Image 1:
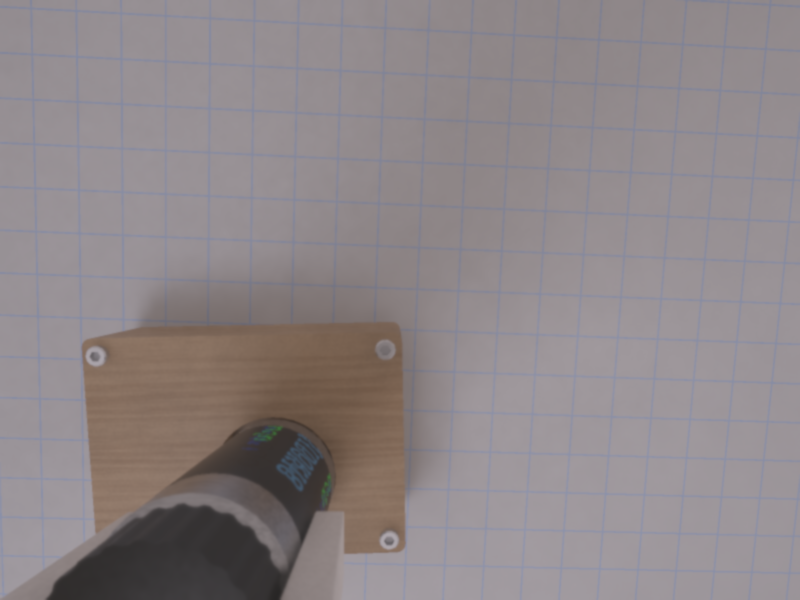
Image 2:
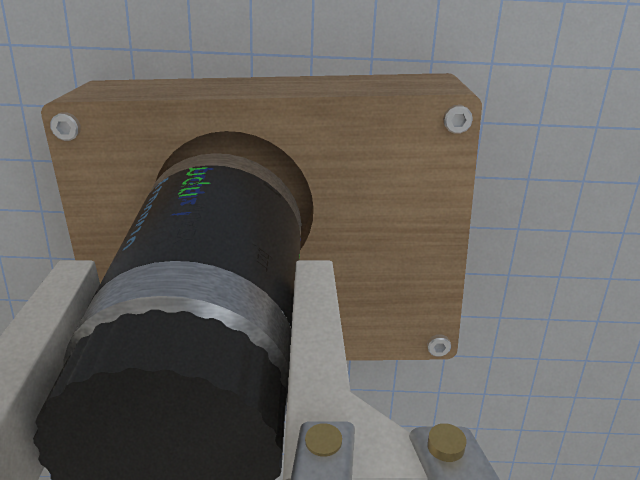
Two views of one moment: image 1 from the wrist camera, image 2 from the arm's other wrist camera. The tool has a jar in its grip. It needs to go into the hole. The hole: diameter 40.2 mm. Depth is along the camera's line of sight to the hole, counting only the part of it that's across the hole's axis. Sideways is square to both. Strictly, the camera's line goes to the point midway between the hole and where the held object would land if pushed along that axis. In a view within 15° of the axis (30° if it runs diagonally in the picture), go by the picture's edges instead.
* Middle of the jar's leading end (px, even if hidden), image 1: (276, 477)
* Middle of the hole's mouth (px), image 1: (274, 476)
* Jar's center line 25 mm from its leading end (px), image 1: (248, 516)
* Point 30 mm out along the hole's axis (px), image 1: (241, 536)
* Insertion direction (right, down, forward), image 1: [-0.02, -0.07, 1.00]
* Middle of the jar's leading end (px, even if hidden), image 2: (224, 221)
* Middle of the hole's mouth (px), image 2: (233, 209)
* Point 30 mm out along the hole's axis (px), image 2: (212, 267)
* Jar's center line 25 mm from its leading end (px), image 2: (208, 281)
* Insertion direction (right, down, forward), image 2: [0.01, -0.44, 0.90]
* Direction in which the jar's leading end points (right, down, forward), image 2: [0.00, -0.53, 0.85]
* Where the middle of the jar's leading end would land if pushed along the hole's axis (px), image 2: (227, 215)
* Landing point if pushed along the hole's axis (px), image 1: (279, 472)
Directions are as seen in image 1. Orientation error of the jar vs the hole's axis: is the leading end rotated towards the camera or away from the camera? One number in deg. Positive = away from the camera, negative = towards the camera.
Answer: 5
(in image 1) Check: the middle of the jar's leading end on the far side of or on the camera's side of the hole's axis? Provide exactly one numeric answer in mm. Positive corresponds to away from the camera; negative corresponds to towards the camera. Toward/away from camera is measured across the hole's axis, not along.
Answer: -2
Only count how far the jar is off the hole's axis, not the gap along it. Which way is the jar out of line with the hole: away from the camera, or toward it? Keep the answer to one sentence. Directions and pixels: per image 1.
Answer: It is out of line toward the camera.
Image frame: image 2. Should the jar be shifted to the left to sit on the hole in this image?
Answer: No
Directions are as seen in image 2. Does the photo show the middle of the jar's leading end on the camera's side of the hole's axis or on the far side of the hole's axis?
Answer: Far side
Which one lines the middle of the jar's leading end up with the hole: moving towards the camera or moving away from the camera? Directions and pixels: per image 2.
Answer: Towards
